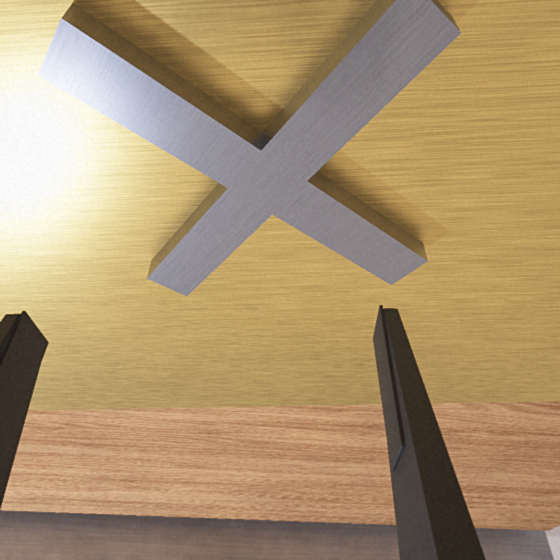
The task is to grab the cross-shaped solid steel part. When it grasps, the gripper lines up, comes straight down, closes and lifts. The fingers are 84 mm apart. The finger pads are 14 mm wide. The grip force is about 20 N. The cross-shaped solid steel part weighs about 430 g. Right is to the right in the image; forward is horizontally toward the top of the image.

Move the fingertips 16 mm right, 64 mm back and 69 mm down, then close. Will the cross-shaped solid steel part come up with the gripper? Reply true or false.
false
